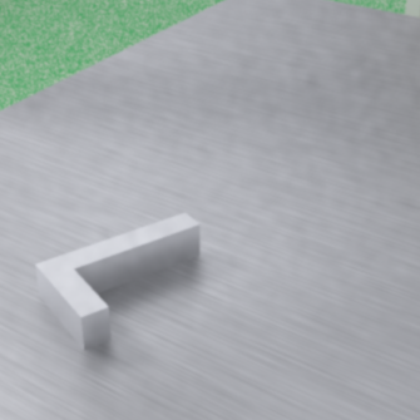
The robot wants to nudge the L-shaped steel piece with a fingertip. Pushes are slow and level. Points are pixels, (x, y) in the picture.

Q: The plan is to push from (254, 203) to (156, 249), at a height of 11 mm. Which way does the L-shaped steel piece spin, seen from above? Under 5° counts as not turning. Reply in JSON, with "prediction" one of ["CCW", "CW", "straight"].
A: {"prediction": "straight"}
